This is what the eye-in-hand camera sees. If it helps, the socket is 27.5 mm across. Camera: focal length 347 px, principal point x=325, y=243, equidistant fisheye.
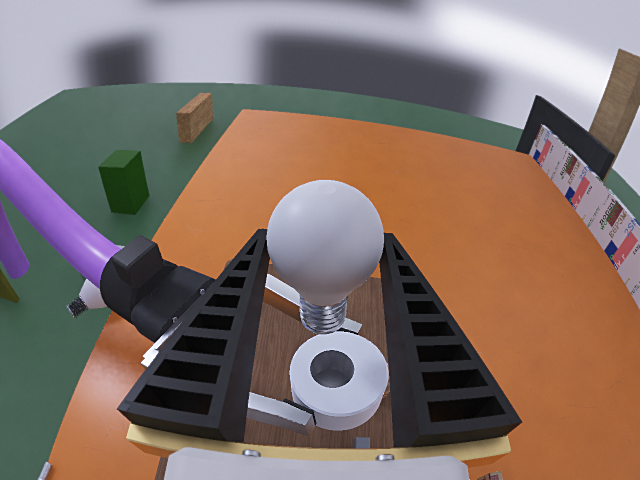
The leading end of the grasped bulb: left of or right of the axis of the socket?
left

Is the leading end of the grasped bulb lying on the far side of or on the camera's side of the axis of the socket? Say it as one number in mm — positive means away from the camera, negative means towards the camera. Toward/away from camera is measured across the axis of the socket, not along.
14

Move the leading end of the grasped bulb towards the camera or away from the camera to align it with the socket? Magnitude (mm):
towards, 14 mm
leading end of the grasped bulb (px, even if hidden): x=322, y=317
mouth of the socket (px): x=332, y=368
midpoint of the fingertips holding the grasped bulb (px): x=325, y=242
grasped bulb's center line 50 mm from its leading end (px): x=324, y=251
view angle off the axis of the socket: 29°
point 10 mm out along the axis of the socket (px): x=332, y=360
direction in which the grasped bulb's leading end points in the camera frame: [-0.03, 0.76, 0.65]
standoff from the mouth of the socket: 35 mm
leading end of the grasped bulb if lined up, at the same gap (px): x=334, y=337
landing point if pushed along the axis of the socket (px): x=321, y=349
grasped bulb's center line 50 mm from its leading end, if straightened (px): x=324, y=251
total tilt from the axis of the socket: 0°
